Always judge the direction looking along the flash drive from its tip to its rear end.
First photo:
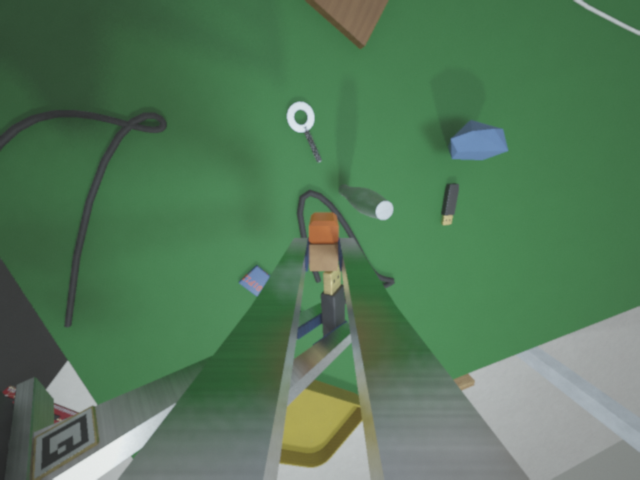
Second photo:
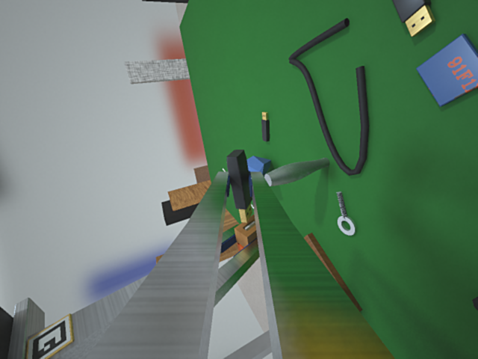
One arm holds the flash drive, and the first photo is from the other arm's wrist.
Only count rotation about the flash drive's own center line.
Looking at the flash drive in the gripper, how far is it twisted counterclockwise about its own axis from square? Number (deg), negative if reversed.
22
